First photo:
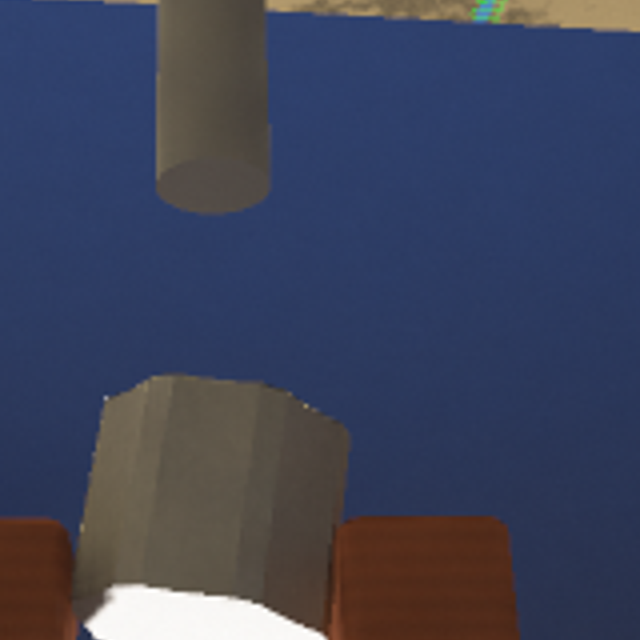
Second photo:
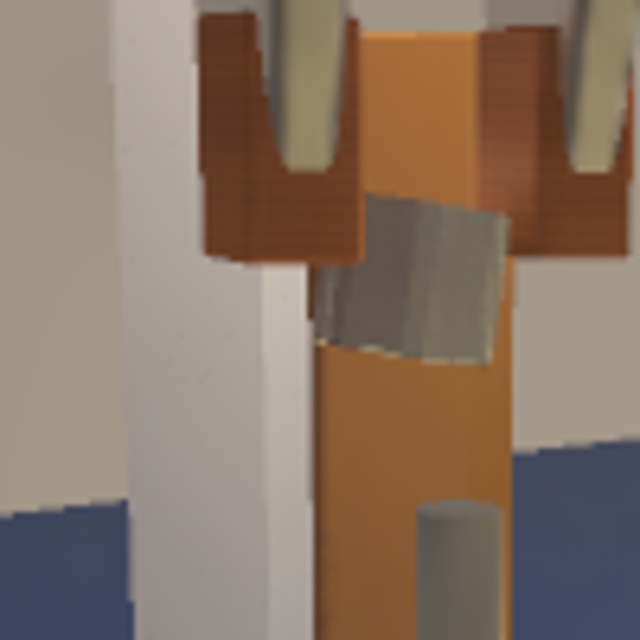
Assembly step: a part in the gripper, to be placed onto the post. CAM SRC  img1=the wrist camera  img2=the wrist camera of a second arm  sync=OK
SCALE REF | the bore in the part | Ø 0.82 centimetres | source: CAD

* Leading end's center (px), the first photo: (227, 424)
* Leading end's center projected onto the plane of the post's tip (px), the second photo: (404, 491)
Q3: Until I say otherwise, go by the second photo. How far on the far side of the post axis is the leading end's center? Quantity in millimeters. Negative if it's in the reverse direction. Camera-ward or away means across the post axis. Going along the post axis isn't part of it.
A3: 8.3
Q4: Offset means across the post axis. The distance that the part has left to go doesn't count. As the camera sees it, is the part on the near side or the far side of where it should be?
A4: the far side
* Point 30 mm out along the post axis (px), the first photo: (217, 634)
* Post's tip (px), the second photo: (458, 508)
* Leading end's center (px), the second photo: (403, 353)
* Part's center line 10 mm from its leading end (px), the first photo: (205, 569)
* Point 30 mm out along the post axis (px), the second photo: (457, 174)
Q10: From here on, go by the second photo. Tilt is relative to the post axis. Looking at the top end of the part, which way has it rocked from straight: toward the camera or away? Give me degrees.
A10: Away from the camera, 4°
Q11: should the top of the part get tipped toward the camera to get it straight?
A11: yes
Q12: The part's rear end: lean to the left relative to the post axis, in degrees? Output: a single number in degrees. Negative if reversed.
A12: -8
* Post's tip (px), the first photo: (213, 186)
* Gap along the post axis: 13.2 mm
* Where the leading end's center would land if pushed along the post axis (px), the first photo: (224, 250)
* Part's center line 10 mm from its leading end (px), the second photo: (417, 246)
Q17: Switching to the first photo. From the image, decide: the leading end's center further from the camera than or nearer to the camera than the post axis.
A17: Further
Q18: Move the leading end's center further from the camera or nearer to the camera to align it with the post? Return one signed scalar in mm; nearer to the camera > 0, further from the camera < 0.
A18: 9.7
